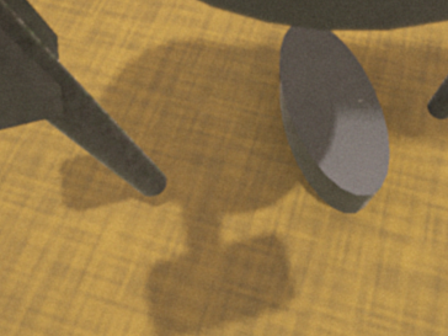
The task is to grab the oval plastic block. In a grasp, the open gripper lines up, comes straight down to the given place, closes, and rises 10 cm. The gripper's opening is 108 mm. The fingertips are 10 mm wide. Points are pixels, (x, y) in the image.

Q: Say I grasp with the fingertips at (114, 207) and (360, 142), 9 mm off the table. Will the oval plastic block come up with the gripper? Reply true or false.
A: false
